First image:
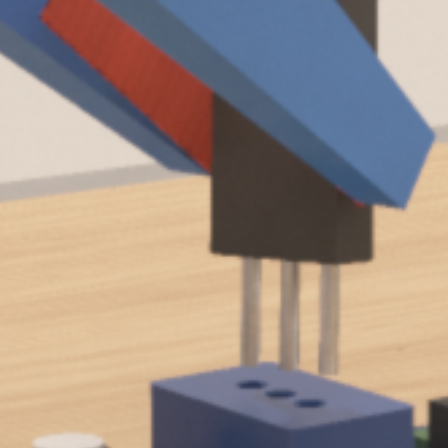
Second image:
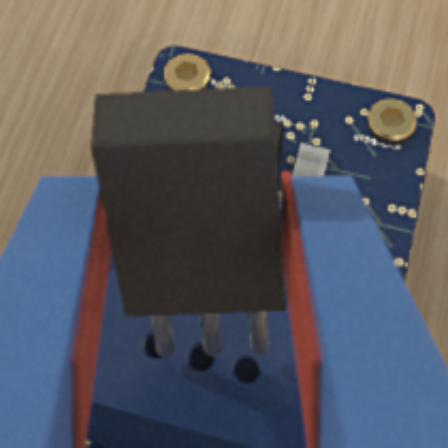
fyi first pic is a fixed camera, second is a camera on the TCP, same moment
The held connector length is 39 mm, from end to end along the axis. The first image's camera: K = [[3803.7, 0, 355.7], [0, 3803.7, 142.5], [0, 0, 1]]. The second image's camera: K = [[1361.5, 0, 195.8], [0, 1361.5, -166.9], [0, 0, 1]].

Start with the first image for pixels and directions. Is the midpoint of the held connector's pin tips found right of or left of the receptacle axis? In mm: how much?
right, 0.9 mm
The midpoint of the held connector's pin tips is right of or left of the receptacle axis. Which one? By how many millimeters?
right, 0.9 mm
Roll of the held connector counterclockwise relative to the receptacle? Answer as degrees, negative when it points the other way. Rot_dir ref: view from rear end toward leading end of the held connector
16
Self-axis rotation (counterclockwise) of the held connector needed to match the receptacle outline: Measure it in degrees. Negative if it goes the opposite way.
-16
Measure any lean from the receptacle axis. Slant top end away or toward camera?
toward
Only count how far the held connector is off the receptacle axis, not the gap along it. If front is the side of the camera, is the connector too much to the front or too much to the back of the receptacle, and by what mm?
Too much to the front, 0.9 mm.
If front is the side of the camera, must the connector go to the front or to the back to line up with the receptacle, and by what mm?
To the back, 0.9 mm.
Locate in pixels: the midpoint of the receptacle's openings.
(280, 394)
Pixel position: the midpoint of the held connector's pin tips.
(288, 369)
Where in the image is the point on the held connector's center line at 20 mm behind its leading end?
(292, 171)
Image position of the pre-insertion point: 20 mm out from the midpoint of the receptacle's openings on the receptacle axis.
(278, 200)
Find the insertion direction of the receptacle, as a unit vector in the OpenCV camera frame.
[0.01, 0.99, 0.17]
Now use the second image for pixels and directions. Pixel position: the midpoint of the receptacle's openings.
(201, 356)
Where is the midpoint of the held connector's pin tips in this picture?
(213, 347)
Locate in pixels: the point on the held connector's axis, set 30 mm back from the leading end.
(190, 176)
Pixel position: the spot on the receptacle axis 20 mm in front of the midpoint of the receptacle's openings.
(196, 270)
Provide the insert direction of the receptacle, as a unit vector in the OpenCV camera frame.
[0.03, 0.70, 0.71]
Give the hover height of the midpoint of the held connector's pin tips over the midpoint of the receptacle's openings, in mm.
2.8 mm
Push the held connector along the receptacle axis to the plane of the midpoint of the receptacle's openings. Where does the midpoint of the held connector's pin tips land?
(213, 358)
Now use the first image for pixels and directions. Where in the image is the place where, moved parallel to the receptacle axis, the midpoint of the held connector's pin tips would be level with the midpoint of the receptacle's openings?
(289, 396)
